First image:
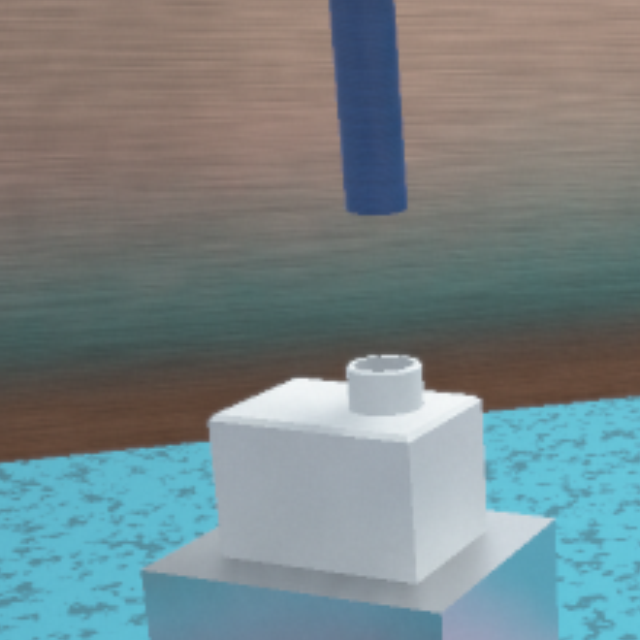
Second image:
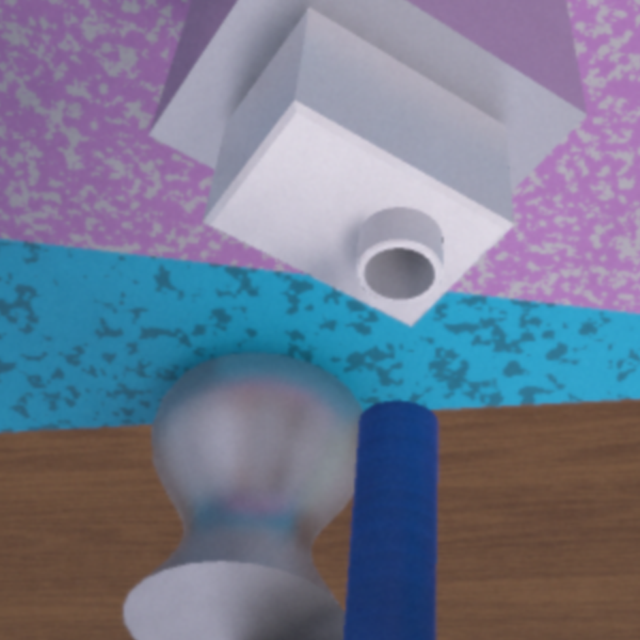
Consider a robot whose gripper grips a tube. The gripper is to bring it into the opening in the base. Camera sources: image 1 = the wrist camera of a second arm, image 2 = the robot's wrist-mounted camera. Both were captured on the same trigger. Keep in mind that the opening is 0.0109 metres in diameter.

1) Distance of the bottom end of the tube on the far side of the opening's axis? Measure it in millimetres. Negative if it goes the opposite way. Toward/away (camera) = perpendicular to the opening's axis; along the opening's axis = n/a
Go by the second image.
0.6

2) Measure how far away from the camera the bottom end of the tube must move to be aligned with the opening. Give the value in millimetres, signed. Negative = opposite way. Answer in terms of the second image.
-0.6

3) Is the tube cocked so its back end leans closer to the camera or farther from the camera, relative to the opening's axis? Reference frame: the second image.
farther

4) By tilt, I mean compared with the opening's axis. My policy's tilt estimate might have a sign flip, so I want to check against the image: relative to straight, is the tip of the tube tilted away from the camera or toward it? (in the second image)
The tip is tilted toward the camera.

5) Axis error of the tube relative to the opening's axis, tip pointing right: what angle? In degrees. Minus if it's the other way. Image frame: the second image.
0.7

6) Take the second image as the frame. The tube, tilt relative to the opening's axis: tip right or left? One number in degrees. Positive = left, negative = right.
-0.7
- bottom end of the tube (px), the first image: (376, 208)
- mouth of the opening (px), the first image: (383, 363)
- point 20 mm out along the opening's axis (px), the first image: (376, 255)
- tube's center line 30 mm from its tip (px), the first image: (364, 33)
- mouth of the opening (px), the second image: (399, 274)
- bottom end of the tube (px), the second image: (398, 423)
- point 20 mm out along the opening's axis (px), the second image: (396, 372)
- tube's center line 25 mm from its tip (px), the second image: (391, 599)
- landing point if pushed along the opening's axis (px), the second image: (402, 277)
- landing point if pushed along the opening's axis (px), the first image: (387, 364)
